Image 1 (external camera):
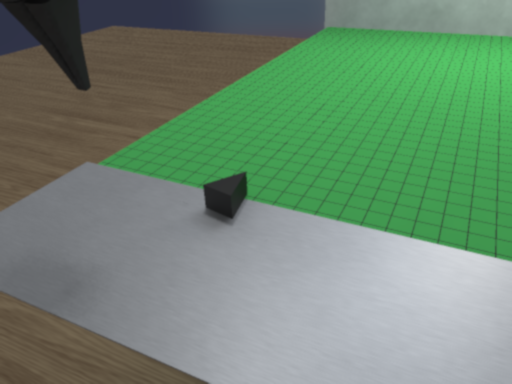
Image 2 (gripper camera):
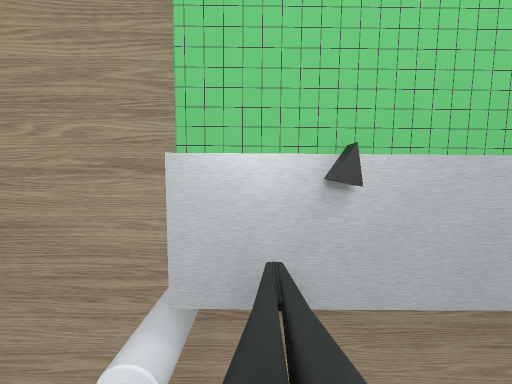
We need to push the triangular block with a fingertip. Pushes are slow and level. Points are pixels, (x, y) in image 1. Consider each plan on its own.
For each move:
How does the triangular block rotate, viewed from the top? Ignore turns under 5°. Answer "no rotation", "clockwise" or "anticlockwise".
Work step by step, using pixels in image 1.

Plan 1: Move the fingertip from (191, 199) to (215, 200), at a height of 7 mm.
Center of mass: (227, 195)
The line of the push goes through the center of mass.
The fingertip meets that side 52° from head-on, so it slides along it, and the force ends up right of the center of mass.
That turns it counterclockwise.
Answer: anticlockwise

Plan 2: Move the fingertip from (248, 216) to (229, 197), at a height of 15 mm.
Center of mass: (227, 195)
Looking along the push, its line passes 1 mm left of the center of mass.
The fingertip meets that side 43° from head-on, so it slides along it, and the force ends up left of the center of mass.
That turns it clockwise.
Answer: clockwise

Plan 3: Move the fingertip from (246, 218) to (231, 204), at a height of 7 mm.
Center of mass: (227, 195)
The line of the push goes through the center of mass.
The fingertip meets that side 43° from head-on, so it slides along it, and the force ends up left of the center of mass.
That turns it clockwise.
Answer: clockwise

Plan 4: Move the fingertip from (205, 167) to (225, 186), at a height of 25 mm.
Center of mass: (227, 195)
The line of the push goes through the center of mass.
That leaves almost no lever to turn it.
Answer: no rotation

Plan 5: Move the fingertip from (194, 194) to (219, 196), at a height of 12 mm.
Center of mass: (227, 195)
The line of the push goes through the center of mass.
The fingertip meets that side 49° from head-on, so it slides along it, and the force ends up right of the center of mass.
That turns it counterclockwise.
Answer: anticlockwise

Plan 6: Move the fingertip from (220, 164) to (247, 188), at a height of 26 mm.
Center of mass: (227, 195)
Looking along the push, its line passes 16 mm left of the center of mass.
Pushing on the left turns it clockwise.
Answer: clockwise

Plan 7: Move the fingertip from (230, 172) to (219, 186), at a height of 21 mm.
Center of mass: (227, 195)
Looking along the push, its line passes 11 mm right of the center of mass.
Pushing on the right turns it counterclockwise.
Answer: anticlockwise

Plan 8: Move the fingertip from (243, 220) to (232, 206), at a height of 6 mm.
Center of mass: (227, 195)
The line of the push goes through the center of mass.
The fingertip meets that side 48° from head-on, so it slides along it, and the force ends up left of the center of mass.
That turns it clockwise.
Answer: clockwise
